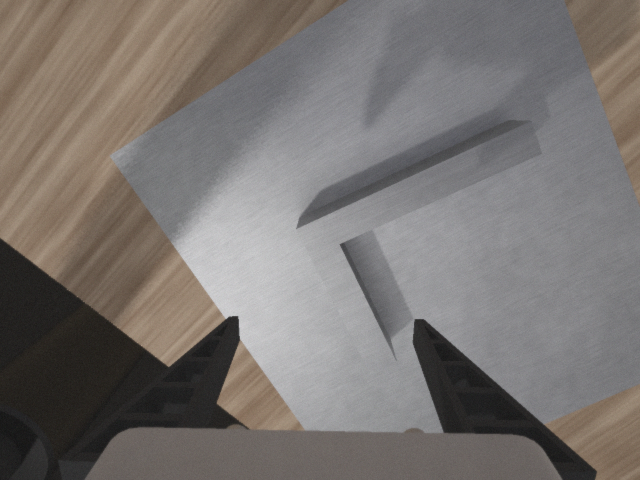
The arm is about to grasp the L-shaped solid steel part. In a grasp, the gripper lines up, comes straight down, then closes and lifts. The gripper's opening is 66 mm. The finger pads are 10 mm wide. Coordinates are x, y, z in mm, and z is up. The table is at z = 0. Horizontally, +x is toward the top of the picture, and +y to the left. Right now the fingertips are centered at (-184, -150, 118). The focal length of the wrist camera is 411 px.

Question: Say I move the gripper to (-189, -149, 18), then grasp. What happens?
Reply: It swings in the fingers, since they grip too far from its center of mass.

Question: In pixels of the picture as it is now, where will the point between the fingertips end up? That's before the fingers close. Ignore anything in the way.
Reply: (324, 255)
